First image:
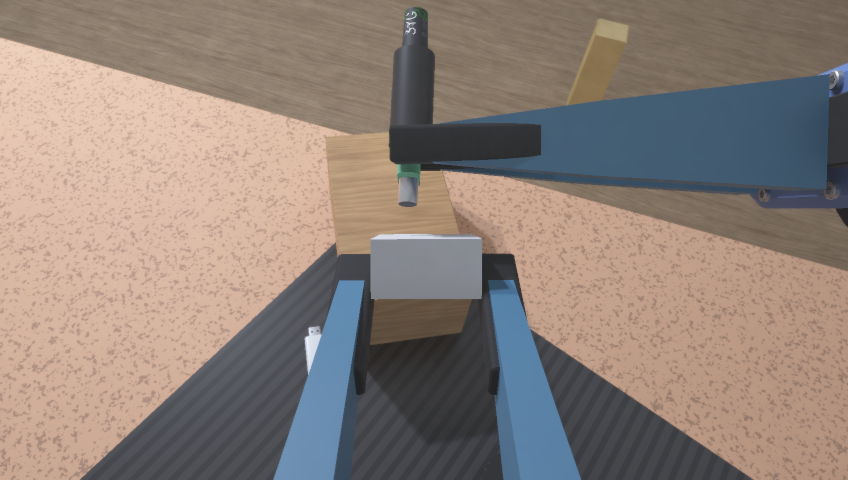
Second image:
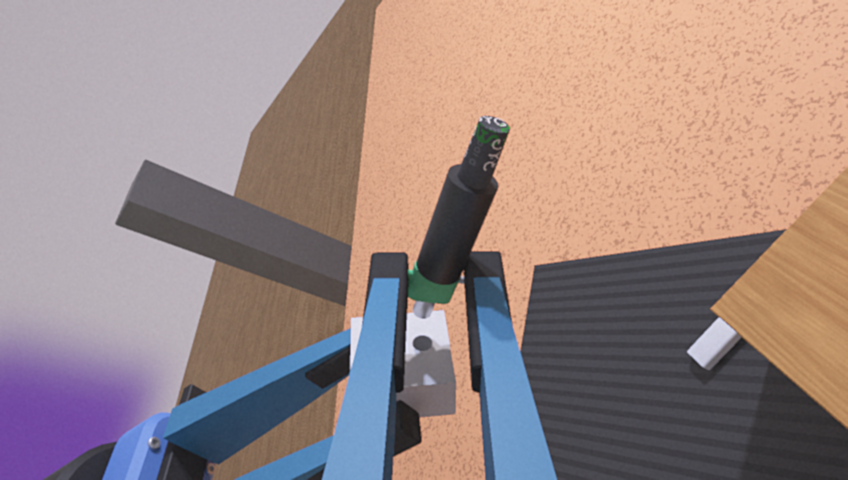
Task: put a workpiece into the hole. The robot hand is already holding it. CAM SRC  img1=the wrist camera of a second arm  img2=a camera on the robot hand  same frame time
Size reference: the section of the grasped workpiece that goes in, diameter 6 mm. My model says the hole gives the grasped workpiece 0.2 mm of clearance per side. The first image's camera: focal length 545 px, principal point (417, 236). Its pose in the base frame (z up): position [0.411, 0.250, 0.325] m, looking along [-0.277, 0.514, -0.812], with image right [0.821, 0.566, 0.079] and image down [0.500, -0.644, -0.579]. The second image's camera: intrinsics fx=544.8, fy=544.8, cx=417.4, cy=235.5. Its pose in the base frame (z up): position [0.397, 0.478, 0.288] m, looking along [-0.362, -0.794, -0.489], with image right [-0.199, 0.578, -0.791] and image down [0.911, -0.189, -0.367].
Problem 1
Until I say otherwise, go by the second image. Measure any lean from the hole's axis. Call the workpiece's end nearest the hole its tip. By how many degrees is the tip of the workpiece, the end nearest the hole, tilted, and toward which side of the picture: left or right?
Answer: 17° to the left
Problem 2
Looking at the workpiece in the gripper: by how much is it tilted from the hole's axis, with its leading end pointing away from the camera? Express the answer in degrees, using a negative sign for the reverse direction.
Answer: 1
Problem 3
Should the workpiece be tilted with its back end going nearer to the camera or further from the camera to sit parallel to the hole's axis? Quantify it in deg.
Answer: Further, 1°
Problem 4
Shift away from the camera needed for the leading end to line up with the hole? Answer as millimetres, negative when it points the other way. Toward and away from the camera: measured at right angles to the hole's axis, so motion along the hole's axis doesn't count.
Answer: -4.3
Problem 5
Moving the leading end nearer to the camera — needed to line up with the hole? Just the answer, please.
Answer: Yes
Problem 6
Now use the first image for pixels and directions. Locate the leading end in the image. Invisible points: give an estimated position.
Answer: (407, 204)
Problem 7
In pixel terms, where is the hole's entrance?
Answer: (421, 235)
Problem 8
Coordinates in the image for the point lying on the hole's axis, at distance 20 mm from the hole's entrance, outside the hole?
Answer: (421, 169)
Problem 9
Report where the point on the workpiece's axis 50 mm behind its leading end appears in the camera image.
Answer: (414, 58)
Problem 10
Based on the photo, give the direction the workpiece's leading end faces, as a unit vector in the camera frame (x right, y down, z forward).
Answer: [-0.04, 0.97, -0.24]
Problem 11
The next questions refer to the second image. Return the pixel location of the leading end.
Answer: (421, 311)
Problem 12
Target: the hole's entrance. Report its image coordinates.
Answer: (422, 342)
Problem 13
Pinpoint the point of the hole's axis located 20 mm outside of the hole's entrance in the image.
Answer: (420, 297)
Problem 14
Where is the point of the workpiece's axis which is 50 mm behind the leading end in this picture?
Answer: (472, 180)
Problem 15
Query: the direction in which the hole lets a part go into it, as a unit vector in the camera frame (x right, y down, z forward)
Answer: [0.03, 0.79, 0.61]
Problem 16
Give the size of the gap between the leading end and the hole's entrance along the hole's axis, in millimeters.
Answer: 9.5 mm
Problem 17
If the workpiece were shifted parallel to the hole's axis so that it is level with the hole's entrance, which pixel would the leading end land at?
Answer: (422, 332)
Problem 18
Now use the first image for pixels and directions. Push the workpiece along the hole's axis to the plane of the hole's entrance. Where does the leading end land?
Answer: (407, 235)
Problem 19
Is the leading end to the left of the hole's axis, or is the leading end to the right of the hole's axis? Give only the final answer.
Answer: Left
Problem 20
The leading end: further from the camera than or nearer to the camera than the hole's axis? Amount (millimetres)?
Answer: Further, 0.5 mm
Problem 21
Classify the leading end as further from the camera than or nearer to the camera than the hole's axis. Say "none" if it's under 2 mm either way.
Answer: none
